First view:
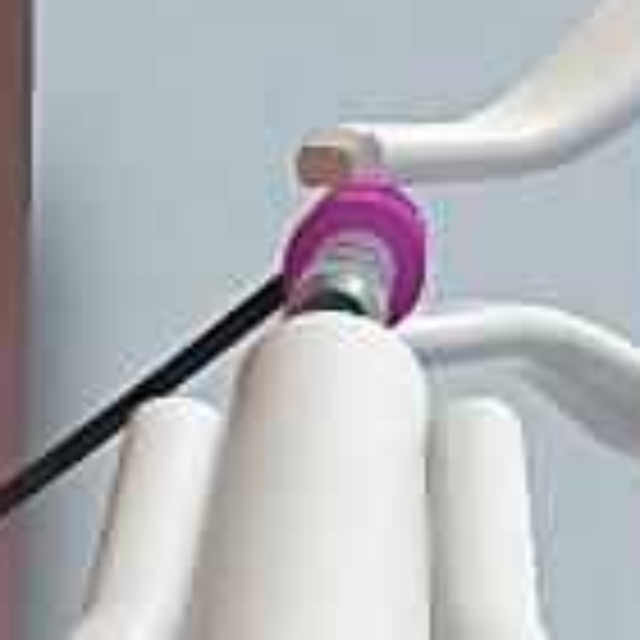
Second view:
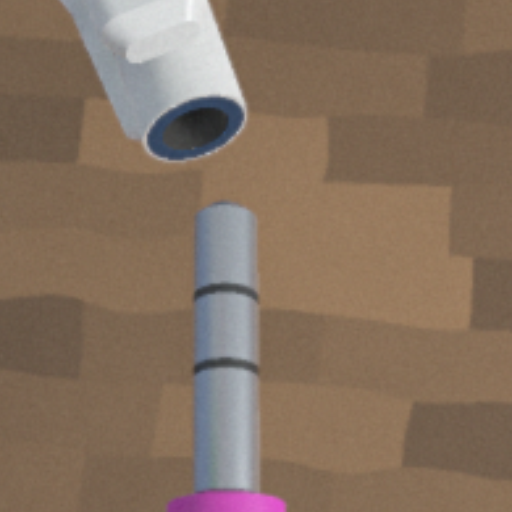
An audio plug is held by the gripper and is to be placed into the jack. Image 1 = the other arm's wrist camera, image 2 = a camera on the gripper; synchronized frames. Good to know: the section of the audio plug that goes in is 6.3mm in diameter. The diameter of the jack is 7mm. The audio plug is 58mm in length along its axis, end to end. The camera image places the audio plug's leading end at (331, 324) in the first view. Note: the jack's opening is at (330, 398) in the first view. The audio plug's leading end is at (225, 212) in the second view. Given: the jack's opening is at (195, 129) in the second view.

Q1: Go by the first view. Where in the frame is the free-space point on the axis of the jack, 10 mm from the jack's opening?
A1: (336, 322)
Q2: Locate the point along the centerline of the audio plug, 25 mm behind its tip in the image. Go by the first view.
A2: (351, 277)
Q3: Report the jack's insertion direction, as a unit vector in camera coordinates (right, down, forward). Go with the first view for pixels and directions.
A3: [0.00, 0.41, -0.91]
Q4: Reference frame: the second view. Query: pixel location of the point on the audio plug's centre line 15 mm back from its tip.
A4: (225, 354)
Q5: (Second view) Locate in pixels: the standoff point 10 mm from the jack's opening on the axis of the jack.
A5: (226, 216)
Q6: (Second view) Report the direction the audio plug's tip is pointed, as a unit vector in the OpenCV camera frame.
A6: [-0.01, -0.98, 0.20]
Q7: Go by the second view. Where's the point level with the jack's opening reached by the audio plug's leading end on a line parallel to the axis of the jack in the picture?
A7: (196, 130)
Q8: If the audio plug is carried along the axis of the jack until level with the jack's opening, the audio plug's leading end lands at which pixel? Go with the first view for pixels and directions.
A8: (325, 397)
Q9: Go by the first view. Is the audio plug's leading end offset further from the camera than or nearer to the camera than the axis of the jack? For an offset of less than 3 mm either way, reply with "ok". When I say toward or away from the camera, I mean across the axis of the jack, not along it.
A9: ok
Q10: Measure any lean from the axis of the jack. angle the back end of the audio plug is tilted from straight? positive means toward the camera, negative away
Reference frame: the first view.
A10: -17.6°
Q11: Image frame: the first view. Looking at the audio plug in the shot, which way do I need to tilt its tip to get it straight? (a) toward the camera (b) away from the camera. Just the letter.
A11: b
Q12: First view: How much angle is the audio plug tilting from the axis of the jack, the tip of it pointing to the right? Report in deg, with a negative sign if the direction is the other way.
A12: -2.5
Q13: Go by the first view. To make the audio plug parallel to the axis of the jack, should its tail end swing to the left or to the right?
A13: Left
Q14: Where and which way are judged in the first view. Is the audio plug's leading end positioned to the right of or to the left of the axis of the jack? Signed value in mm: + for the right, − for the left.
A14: 0
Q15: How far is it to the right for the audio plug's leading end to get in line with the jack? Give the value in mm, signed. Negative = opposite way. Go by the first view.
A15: 0
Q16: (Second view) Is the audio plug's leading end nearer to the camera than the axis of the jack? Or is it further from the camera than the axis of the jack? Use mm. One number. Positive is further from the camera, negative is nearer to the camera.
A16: 0
